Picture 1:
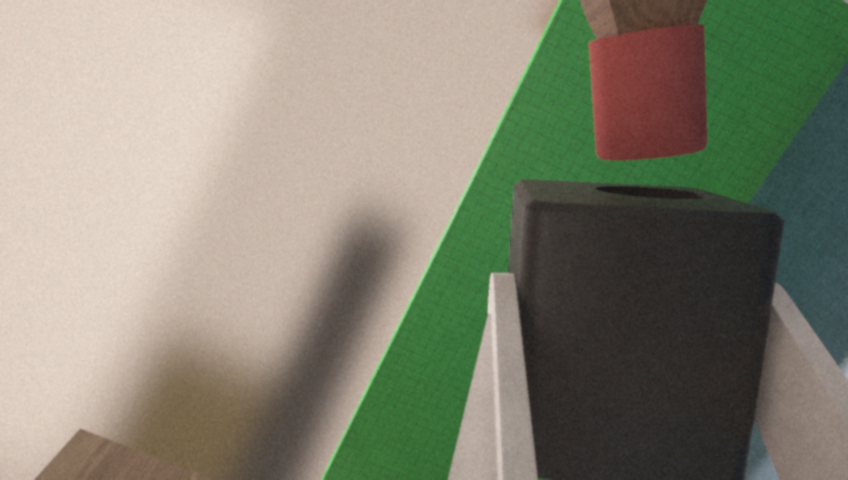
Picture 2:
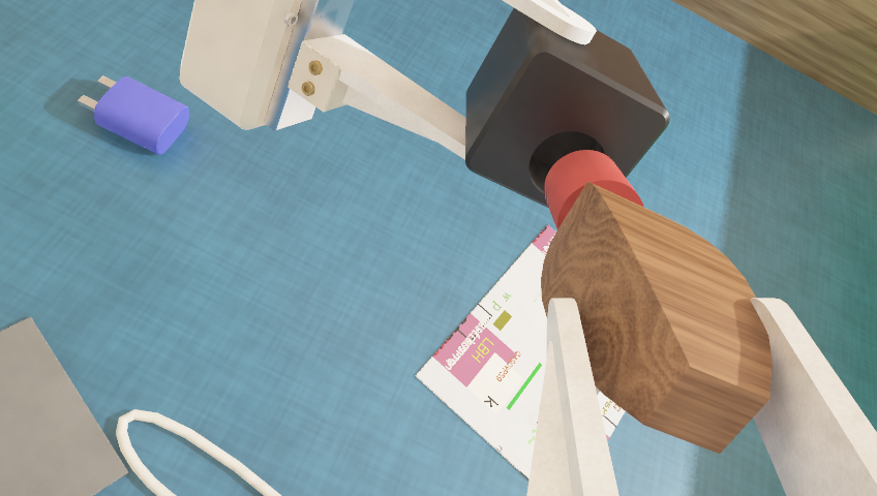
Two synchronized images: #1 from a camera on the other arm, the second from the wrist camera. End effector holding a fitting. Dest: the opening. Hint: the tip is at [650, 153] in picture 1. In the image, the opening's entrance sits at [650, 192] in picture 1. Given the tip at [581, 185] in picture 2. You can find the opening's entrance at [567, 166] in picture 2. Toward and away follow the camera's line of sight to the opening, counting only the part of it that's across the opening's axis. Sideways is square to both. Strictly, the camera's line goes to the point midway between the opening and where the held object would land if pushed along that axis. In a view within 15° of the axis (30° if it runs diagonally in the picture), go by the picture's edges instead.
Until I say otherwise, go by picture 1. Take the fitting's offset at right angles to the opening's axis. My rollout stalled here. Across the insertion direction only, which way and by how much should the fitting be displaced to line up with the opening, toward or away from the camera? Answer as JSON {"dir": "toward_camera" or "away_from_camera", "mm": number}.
{"dir": "toward_camera", "mm": 3.6}

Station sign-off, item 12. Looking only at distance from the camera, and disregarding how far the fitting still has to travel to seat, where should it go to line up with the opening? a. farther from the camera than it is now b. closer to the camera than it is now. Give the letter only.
b

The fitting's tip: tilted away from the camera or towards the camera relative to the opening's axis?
Away

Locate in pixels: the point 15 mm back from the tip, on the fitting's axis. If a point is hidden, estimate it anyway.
[646, 79]

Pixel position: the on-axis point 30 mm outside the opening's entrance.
[667, 40]

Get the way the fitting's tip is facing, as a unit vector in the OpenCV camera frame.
[0.12, 0.97, 0.21]

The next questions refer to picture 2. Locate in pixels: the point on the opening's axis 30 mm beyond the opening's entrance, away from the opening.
[581, 224]

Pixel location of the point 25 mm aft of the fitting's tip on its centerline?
[601, 222]

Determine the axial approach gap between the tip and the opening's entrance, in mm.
7.8 mm

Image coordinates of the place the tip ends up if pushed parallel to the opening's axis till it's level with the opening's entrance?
[577, 171]

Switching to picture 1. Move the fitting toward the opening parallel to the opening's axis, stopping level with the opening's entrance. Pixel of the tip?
[646, 190]
